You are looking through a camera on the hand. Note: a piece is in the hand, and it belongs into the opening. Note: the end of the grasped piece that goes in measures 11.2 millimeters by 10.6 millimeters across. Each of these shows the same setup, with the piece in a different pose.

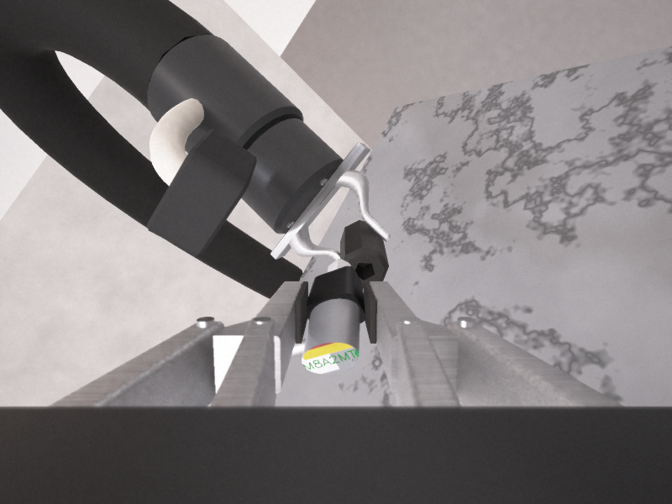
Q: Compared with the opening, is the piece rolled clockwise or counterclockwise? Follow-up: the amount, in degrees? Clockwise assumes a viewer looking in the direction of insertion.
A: 26.7 degrees clockwise

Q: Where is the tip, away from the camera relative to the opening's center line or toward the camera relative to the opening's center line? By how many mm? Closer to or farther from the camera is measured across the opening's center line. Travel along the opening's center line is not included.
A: 12 mm toward

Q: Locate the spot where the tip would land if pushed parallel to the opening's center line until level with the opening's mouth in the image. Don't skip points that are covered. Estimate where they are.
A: (340, 252)

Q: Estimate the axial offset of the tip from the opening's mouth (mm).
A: 14

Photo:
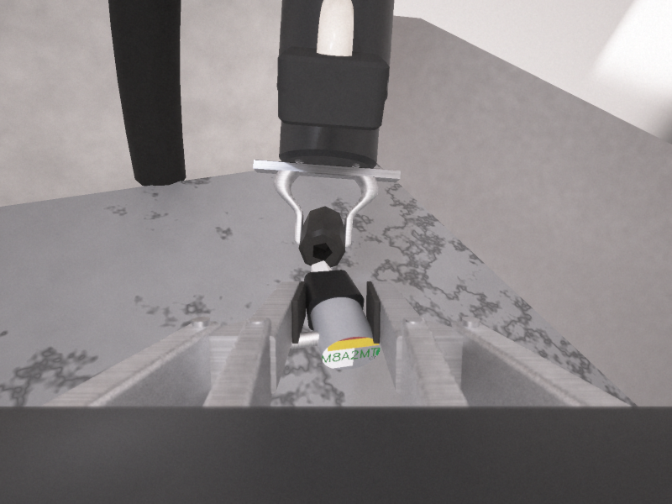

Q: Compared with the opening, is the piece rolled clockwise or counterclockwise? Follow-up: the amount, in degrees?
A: 0.9 degrees counterclockwise

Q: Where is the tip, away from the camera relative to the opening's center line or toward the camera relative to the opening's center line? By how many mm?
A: 5 mm toward

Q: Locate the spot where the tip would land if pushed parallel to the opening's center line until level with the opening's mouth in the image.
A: (321, 244)

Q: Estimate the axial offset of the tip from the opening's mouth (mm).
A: 28

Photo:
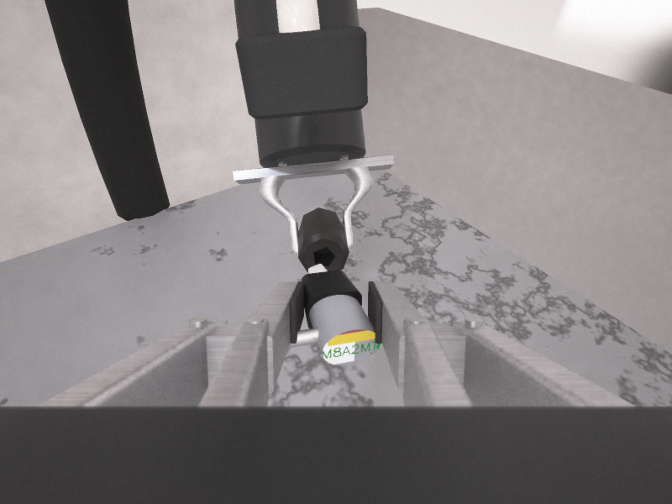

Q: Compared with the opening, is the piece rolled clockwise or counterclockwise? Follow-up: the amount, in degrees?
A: 5.7 degrees clockwise

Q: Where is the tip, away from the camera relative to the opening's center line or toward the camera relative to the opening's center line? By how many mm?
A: 3 mm away

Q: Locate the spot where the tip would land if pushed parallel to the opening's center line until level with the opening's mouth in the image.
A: (316, 263)

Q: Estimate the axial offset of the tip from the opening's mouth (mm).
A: 10

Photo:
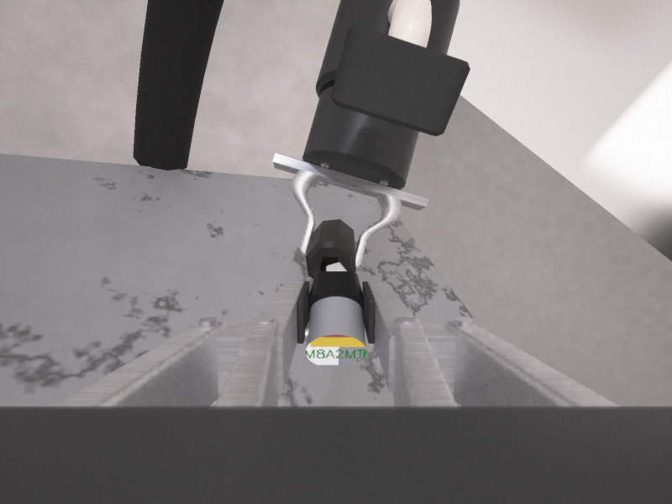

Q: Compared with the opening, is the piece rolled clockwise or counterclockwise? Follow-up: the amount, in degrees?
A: 16.0 degrees counterclockwise

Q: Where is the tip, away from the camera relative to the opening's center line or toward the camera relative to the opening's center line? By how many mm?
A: 0 mm

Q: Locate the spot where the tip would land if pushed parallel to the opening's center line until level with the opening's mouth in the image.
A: (336, 267)

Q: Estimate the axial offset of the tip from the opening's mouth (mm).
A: 3
